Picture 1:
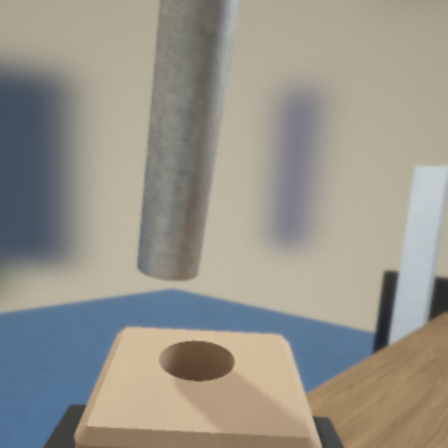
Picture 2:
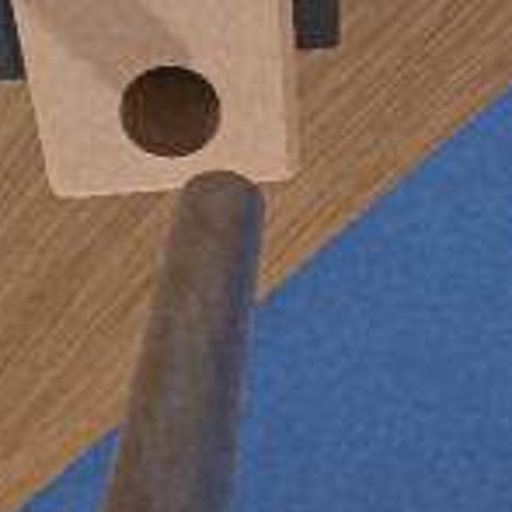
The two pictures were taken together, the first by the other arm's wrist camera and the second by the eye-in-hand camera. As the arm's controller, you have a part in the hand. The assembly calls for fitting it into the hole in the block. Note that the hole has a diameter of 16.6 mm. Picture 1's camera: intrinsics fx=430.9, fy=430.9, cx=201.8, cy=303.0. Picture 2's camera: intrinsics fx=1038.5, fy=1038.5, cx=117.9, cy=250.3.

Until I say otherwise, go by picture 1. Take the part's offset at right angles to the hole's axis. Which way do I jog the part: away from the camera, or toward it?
toward

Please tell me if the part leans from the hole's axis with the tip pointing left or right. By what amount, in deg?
Left, 5.9°

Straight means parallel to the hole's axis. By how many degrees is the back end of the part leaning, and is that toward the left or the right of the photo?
5.9°, toward the right.

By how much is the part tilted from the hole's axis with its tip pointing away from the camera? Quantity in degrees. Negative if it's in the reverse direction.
+1.3

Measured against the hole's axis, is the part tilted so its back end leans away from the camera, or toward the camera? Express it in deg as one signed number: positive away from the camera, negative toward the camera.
-1.3

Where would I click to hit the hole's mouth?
[197, 359]

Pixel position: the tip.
[167, 268]

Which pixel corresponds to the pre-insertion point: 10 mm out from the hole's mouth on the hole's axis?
[198, 318]

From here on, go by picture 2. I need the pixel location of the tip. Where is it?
[220, 208]

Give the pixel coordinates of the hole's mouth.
[170, 112]

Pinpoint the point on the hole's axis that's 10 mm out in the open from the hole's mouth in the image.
[168, 143]

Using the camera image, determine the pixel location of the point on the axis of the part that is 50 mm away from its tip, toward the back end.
[177, 448]

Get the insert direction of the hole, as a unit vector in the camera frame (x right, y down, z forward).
[0.07, -0.57, 0.82]

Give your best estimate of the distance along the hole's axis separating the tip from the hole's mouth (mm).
17.8 mm

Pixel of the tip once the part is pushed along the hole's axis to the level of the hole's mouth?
[219, 149]

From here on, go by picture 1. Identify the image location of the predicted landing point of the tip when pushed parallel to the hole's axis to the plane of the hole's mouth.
[167, 340]
